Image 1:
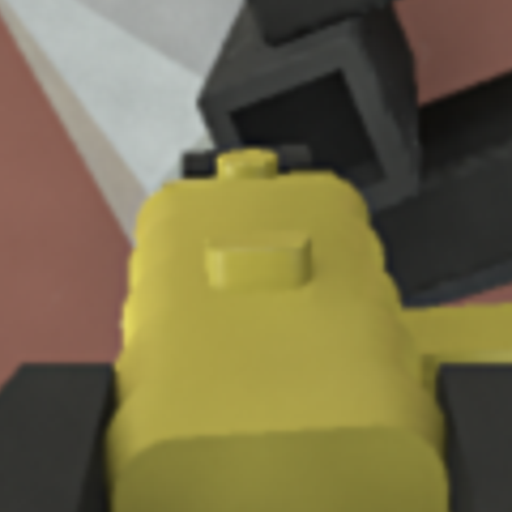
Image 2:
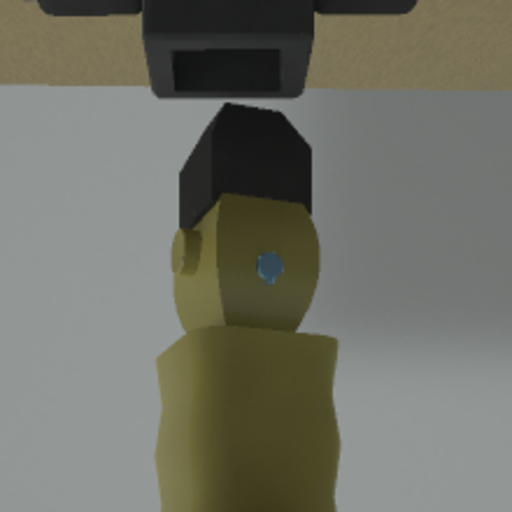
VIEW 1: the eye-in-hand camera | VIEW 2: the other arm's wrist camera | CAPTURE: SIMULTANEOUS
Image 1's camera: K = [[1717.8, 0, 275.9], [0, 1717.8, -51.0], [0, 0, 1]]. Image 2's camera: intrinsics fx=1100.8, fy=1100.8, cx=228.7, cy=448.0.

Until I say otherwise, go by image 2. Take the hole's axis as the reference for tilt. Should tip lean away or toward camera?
toward
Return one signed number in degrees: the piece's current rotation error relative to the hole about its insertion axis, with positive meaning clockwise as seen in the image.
20
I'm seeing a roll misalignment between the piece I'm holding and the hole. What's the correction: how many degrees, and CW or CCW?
20° CCW
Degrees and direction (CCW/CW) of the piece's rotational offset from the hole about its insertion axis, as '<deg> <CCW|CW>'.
20 CW
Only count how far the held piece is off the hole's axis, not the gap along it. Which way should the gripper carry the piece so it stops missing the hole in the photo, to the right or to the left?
It should carry it to the left.
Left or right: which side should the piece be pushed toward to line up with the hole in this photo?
left
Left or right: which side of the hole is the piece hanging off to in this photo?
right
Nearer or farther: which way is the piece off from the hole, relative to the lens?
Farther
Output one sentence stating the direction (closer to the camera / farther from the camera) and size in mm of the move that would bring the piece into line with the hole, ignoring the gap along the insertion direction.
Move it 5.5 mm closer to the camera.
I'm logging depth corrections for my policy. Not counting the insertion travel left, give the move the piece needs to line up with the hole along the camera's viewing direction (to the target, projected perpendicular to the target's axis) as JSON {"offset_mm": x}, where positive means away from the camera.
{"offset_mm": -5.5}
